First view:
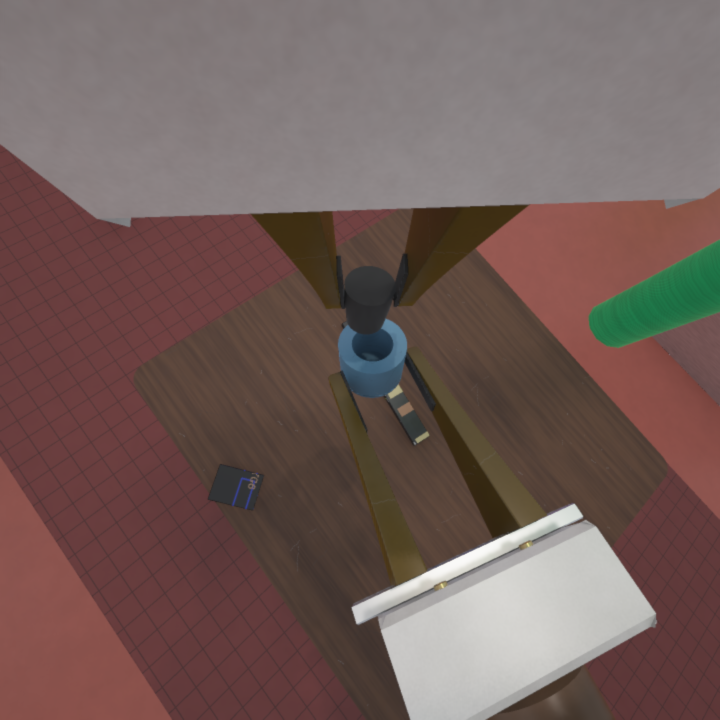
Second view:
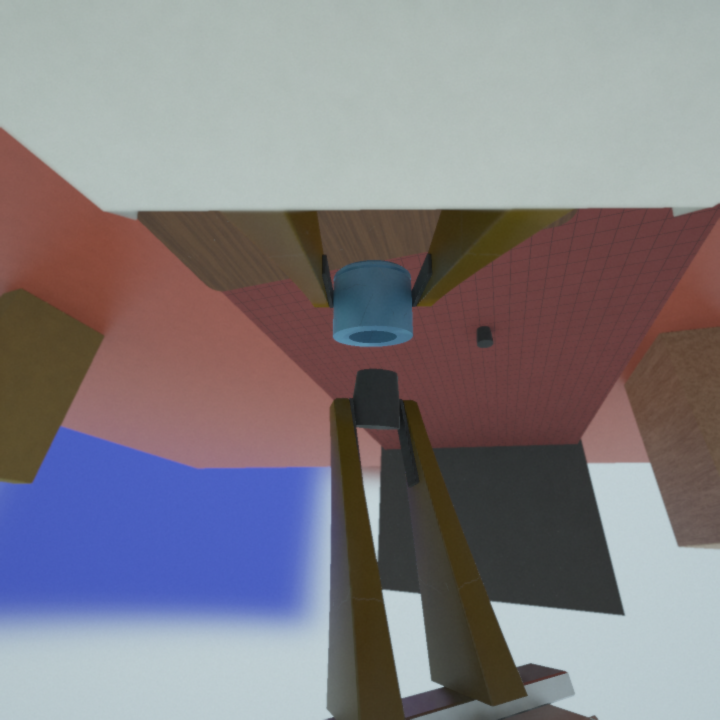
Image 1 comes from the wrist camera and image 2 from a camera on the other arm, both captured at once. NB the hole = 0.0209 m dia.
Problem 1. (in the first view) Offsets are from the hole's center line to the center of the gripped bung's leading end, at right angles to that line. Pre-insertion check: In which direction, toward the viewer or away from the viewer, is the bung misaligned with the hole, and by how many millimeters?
Away from the viewer, 3.9 mm
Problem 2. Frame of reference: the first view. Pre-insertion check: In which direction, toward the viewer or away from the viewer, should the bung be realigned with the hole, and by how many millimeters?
Toward the viewer, 3.9 mm
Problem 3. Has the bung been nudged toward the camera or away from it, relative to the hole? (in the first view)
Away from it
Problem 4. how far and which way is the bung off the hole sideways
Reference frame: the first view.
3.8 mm left
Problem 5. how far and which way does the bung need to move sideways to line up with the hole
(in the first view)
3.8 mm right
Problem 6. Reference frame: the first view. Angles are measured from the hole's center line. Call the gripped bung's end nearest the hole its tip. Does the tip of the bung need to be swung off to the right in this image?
Yes.
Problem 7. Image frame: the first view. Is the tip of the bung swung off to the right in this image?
No.
